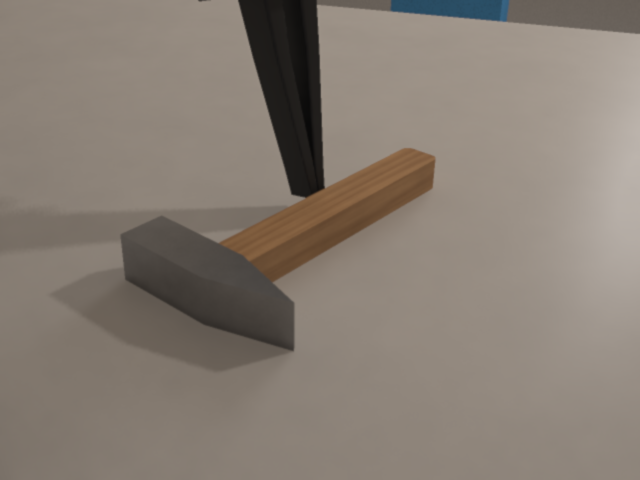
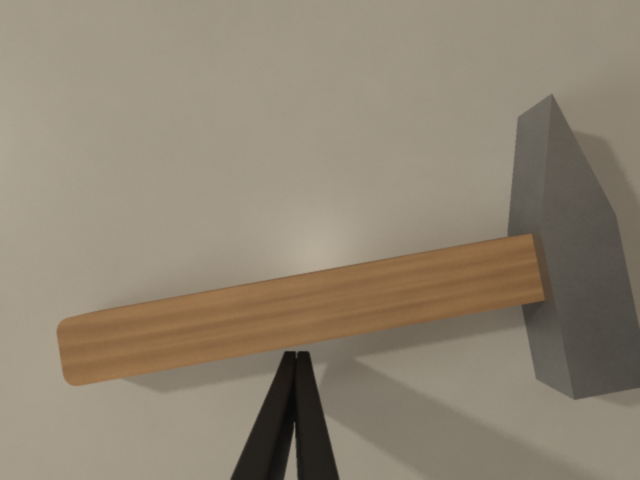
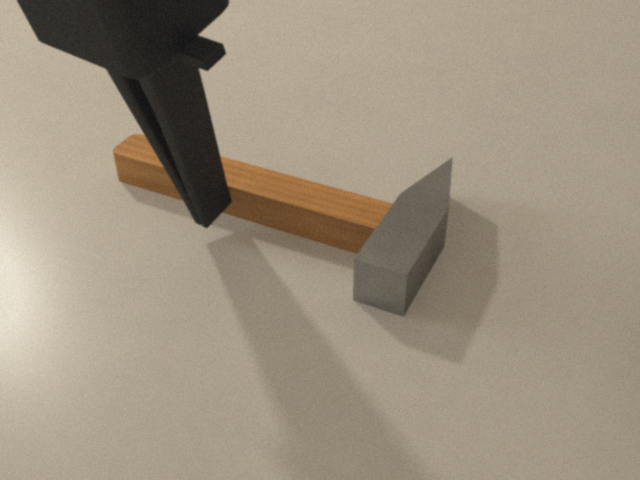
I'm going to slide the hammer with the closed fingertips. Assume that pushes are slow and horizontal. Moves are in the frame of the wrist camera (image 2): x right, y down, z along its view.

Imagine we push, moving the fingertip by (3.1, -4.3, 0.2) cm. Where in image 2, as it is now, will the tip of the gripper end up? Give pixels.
(381, 261)

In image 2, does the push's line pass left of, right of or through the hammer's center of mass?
Left of it

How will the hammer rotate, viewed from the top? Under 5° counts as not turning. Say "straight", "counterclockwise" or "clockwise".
clockwise

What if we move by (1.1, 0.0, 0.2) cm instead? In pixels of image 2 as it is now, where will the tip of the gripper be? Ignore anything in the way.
(327, 376)

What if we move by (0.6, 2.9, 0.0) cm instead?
(314, 456)
